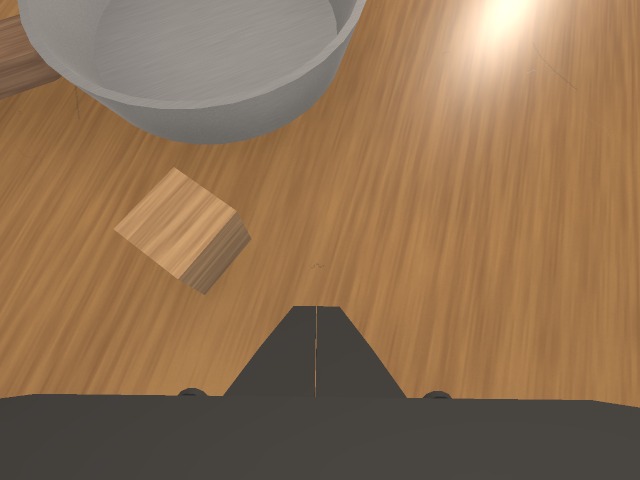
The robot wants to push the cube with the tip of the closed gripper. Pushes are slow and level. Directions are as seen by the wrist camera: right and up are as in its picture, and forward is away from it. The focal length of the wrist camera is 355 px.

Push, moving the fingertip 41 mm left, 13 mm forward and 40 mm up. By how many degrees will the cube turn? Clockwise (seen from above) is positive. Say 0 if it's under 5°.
-29

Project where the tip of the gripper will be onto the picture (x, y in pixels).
(200, 202)
